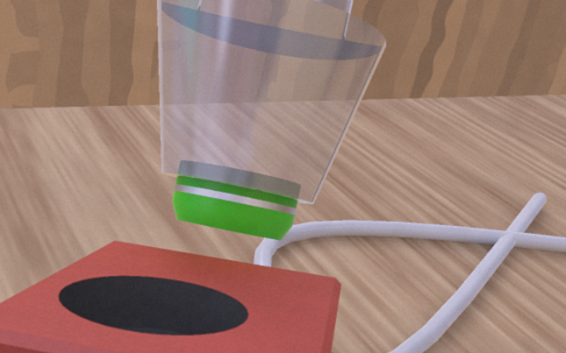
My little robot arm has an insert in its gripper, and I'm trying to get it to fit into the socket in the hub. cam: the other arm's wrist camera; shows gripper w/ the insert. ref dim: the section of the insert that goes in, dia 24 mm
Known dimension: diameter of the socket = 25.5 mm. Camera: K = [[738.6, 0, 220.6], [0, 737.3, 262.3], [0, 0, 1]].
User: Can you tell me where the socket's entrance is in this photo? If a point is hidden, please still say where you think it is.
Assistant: [154, 302]

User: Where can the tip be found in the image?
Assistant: [229, 229]

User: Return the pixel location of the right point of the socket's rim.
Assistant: [248, 313]

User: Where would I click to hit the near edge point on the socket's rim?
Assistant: [145, 333]

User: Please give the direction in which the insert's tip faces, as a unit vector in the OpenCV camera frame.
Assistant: [-0.20, 0.98, 0.06]

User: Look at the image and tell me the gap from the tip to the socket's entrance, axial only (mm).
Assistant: 2.1

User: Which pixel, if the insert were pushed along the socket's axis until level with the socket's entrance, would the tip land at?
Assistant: [227, 240]

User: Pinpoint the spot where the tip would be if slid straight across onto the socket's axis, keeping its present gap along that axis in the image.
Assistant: [156, 287]

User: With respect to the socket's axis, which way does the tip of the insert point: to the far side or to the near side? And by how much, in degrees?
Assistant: 9.8 degrees to the near side

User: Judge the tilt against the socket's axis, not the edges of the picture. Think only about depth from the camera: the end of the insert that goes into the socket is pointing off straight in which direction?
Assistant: Toward the camera

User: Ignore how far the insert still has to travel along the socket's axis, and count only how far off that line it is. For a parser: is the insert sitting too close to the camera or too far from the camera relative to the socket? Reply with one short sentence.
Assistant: It is too far from the camera.

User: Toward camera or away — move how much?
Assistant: 46.5 mm toward the camera.
